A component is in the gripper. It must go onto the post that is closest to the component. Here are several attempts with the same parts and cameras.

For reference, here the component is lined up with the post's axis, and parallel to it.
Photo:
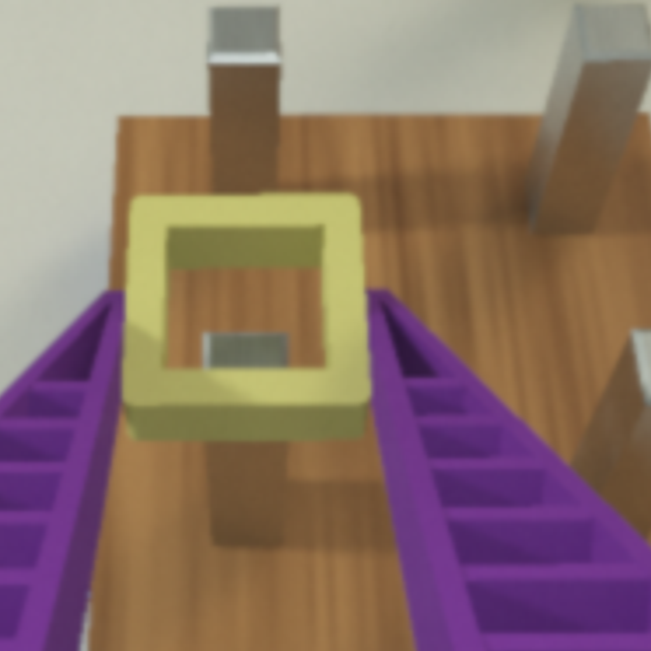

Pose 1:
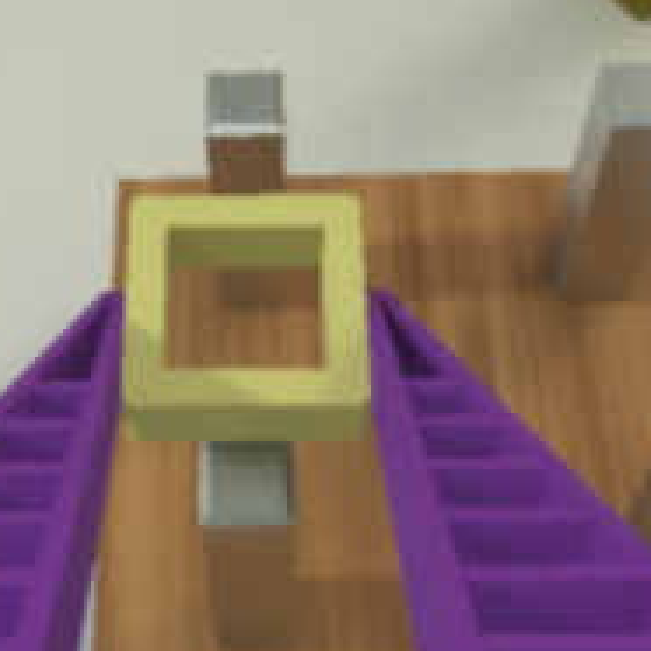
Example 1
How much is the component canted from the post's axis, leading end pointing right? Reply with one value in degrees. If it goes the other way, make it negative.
-1
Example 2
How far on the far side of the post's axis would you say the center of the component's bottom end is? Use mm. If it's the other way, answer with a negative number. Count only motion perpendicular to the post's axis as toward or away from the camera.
16.7
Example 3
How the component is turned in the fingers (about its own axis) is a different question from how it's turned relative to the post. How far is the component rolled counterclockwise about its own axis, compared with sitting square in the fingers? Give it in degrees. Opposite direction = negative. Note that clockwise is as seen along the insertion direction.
0
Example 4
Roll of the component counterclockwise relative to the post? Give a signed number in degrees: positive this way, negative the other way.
0

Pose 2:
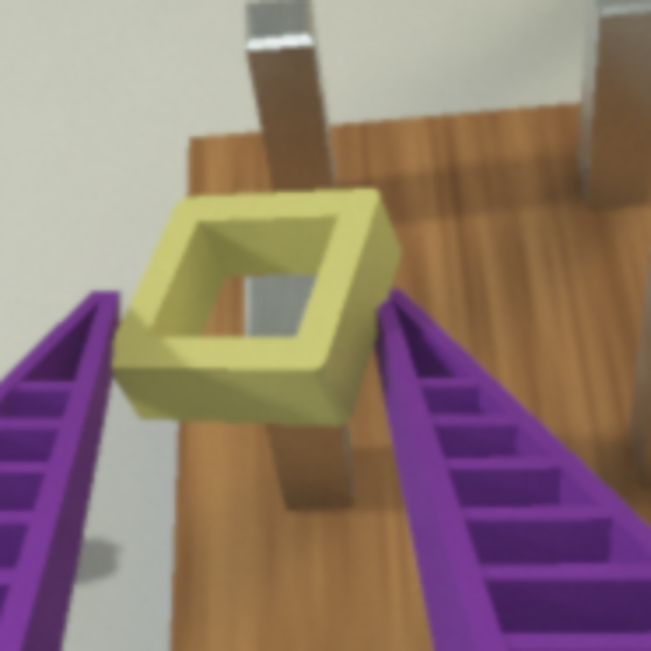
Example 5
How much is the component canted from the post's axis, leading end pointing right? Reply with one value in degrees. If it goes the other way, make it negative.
10
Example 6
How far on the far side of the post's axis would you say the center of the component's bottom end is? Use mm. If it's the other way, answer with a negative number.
-13.7
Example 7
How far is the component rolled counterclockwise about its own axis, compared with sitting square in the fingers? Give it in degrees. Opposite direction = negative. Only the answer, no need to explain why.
-18
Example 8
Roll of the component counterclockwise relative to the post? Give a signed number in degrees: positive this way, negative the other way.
-16

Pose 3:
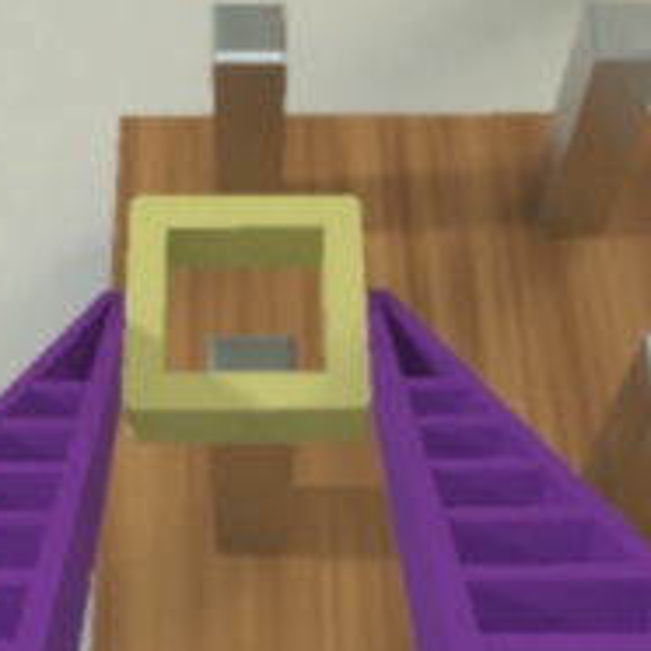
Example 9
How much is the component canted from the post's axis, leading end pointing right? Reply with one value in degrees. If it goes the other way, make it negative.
0
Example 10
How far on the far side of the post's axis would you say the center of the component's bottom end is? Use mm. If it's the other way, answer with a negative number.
2.2
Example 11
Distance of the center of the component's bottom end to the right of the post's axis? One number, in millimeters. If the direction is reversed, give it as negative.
-0.8
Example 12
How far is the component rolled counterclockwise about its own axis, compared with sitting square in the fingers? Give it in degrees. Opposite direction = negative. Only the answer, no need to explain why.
0
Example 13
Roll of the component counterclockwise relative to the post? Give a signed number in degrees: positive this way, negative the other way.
0

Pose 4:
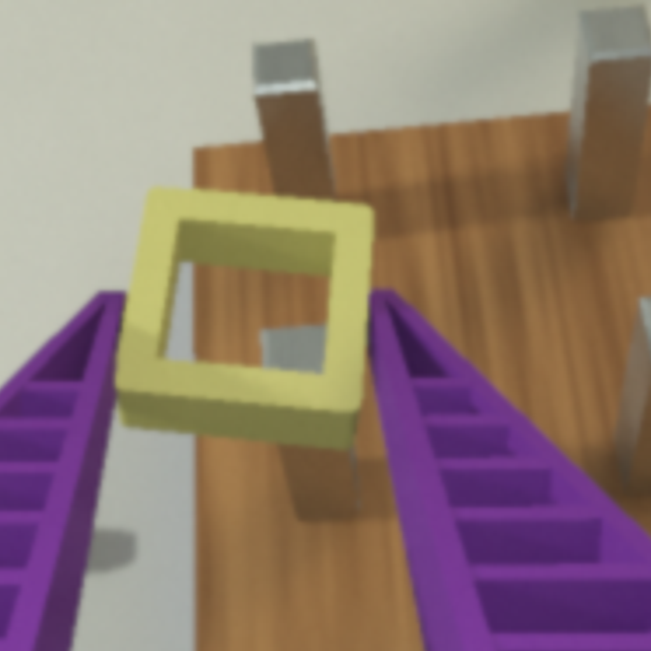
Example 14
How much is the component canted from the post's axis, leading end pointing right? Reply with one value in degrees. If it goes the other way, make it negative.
-8
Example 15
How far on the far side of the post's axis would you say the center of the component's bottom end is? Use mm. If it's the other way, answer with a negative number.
-12.8
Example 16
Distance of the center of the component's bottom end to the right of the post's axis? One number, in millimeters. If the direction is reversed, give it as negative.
-5.6
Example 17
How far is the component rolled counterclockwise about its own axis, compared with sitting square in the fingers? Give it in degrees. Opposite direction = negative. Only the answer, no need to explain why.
-6
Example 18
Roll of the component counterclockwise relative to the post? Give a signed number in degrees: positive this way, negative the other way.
-7
